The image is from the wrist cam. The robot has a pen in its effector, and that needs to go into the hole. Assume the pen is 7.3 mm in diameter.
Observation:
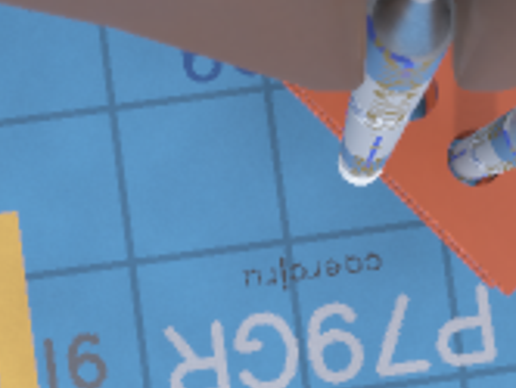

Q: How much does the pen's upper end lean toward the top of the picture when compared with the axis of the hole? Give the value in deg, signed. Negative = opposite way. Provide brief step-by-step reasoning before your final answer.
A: Leading end at (360, 163)
50 mm back along its center line: (374, 122)
If it were straight, that would be at (366, 146)
The difference has a component of 23.8 px toward the top of the picture
At about 7.9 px/mm, that's 23.8 / 7.9 = 3.0 mm
Its upper end leans asin(3.0 / 50) = 3° that way, so its leading end points toward the bottom of the picture
So: 3
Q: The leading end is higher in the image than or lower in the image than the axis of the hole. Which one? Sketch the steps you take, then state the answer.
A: Leading end at (360, 163), hole at (409, 92)
Gap along the axis ≈ 9.2 mm
Pushed straight in, it lands at (359, 165)
Its miss has a component of 73.4 px toward the bottom of the picture
Scale that way ≈ 5.77 px/mm
Offset = 73.4 / 5.77 = 12.7 mm
So: Lower
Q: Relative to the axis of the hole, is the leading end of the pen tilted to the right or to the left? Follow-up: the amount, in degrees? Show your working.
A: Leading end at (360, 163)
50 mm back along its center line: (374, 122)
If it were straight, that would be at (366, 146)
The difference has a component of 8.5 px to the right
At about 7.92 px/mm, that's 8.5 / 7.92 = 1.1 mm
Its upper end leans asin(1.1 / 50) = 1° that way, so its leading end points to the left
So: Left, 1 degree
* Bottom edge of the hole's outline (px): (409, 120)
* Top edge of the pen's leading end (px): (360, 147)
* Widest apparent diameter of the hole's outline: 57 px
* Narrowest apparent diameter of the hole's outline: 56 px
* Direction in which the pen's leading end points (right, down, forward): [-0.05, 0.12, 0.99]
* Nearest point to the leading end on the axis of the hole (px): (412, 86)
